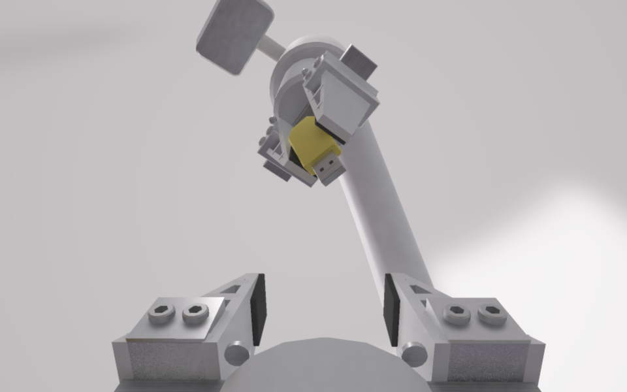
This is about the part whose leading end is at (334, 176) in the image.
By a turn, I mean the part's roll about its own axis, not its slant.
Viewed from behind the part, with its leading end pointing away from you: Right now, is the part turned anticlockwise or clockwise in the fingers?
anticlockwise

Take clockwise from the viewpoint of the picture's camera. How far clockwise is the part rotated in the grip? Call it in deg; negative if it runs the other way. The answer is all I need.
17

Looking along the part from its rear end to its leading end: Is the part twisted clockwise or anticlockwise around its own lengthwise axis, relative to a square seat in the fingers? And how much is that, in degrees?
anticlockwise, 17 degrees
